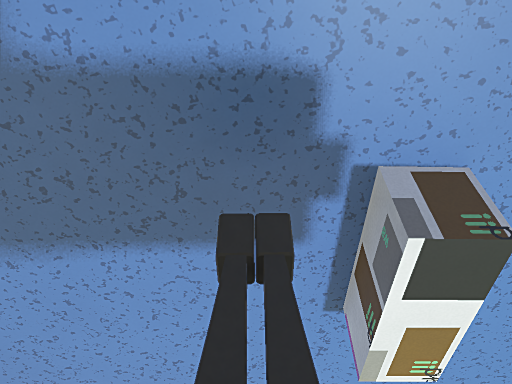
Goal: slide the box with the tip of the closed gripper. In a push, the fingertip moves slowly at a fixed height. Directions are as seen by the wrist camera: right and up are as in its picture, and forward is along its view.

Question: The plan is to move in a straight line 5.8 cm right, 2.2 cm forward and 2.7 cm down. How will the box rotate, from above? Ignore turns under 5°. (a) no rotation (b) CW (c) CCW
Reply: b
